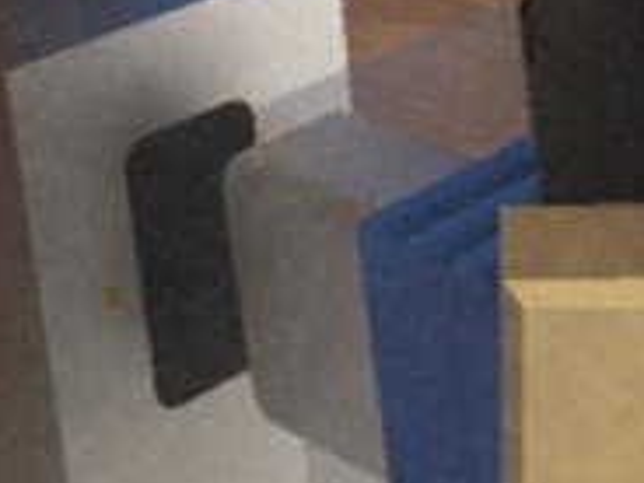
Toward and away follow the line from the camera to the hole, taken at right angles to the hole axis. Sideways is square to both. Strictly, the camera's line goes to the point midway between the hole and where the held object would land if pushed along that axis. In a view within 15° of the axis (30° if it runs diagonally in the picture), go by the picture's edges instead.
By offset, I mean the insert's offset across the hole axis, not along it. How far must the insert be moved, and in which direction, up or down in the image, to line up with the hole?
2.3 mm down
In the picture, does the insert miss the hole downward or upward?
It misses upward in the picture.
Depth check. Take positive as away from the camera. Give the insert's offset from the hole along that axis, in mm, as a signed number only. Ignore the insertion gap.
+3.2
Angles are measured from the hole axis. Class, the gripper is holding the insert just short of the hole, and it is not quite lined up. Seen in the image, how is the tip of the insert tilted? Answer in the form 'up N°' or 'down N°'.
up 2°
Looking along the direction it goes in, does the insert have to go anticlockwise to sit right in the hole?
No
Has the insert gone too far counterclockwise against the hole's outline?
Yes
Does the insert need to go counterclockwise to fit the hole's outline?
No
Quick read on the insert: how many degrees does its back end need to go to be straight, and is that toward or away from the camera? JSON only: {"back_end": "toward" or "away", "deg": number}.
{"back_end": "away", "deg": 2}
